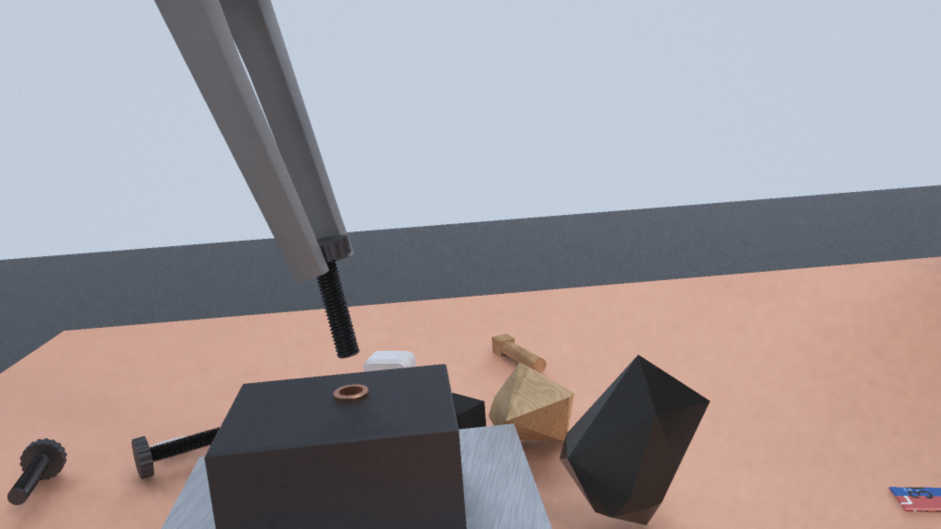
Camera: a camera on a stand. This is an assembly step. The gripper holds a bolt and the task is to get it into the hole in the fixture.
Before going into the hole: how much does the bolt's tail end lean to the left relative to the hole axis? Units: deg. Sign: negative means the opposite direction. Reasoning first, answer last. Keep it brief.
Tip at [348, 354]
30 mm back along its center line: [330, 287]
If it were straight, that would be at [341, 286]
The difference has a component of 10.6 px to the left
At about 2.44 px/mm, that's 10.6 / 2.44 = 4.3 mm
Its tail end leans asin(4.3 / 30) = 8° that way, so its tip points to the right
Answer: 8

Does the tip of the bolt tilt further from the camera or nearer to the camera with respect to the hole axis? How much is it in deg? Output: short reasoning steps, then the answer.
If it were straight, the bolt would be seen about 71° from end-on
It's seen about 74° from end-on
Its tail end leans 74 - 71 = 3° further from the camera, so its tip points nearer to the camera
Answer: 3° nearer

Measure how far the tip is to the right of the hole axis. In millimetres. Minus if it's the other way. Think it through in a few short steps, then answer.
Tip at [348, 354], hole at [350, 390]
Gap along the axis ≈ 16.8 mm
Pushed straight in, it lands at [352, 391]
Its miss has a component of 1.9 px to the right
Scale that way ≈ 2.36 px/mm
Offset = 1.9 / 2.36 = 0.8 mm
Answer: 0.8
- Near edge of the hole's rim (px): [351, 395]
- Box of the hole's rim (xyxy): [338, 386, 363, 395]
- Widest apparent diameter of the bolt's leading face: 23 px
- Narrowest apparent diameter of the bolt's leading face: 6 px
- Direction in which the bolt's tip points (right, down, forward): [0.22, 0.95, 0.21]
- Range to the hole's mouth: 33.8 cm
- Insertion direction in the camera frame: [0.07, 0.97, 0.22]
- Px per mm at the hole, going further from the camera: 0.9
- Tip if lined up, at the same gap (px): [346, 353]
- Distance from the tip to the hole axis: 1.3 mm
